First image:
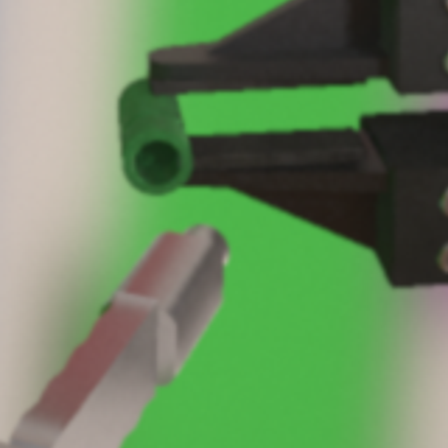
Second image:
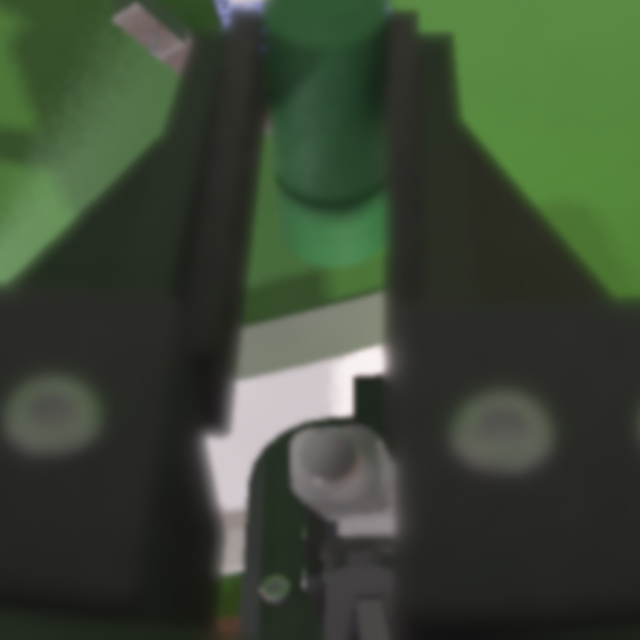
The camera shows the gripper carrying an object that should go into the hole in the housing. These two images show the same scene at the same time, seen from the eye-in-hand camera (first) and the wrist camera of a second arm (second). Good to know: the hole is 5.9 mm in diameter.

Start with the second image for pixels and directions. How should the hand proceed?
Tilt the object's back end 6° to the left and 23° toward the viewer, pivoting on its tip. Shift the object 1.8 mm to the right and 3.2 mm away from the viewer. Then slide it straight in.
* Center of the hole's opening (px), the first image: [157, 163]
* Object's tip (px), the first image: [205, 246]
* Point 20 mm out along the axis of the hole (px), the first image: [167, 226]
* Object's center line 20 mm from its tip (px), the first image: [134, 348]
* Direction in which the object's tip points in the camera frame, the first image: [0.43, -0.35, 0.83]
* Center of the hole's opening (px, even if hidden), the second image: [335, 225]
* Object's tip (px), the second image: [328, 455]
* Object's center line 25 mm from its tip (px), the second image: [357, 488]
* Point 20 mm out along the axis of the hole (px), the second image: [342, 370]
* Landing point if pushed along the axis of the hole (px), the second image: [313, 257]
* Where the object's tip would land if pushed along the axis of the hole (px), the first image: [184, 150]
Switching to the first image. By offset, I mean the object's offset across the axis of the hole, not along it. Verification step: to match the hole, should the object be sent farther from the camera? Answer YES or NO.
YES
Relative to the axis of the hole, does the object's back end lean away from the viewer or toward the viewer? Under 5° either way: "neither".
neither
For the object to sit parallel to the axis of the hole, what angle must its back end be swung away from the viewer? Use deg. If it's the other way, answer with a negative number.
-1
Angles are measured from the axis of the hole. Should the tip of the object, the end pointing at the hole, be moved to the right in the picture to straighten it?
No
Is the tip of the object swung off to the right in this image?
Yes.
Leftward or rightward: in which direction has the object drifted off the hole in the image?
Rightward
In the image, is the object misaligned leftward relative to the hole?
No
